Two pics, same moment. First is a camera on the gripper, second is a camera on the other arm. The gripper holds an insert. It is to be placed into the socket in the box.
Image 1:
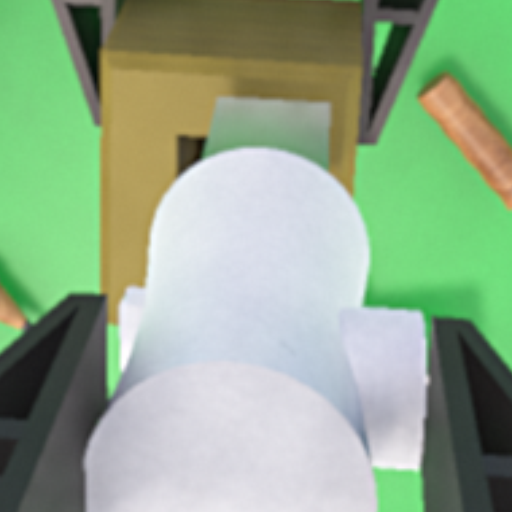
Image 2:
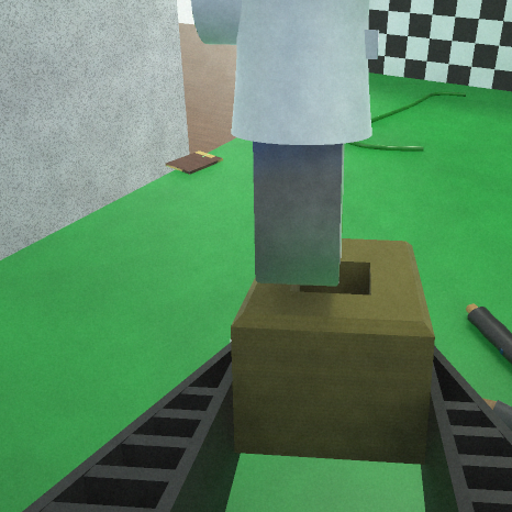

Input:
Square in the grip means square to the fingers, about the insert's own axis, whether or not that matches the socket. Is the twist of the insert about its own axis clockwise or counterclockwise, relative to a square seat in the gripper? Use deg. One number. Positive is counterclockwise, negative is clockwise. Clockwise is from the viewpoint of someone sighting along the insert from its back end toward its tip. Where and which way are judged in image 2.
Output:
0
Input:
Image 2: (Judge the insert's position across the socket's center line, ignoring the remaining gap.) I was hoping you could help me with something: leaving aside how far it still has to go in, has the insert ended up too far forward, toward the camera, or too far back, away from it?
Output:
forward
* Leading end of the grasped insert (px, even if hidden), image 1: (272, 148)
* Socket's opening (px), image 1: (232, 190)
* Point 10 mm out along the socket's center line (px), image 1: (223, 239)
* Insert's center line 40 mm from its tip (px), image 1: (240, 402)
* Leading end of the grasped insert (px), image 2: (301, 268)
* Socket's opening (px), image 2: (332, 275)
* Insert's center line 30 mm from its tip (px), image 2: (302, 59)
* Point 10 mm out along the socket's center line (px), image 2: (334, 218)
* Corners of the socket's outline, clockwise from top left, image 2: (299, 259), (370, 262), (371, 295), (289, 291)
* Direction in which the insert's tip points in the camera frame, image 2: [-0.03, 0.97, 0.25]
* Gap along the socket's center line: 4.5 mm
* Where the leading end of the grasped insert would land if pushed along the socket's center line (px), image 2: (301, 296)
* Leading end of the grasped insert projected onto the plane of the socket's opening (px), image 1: (274, 129)
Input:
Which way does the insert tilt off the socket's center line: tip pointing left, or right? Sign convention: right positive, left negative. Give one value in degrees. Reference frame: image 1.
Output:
0
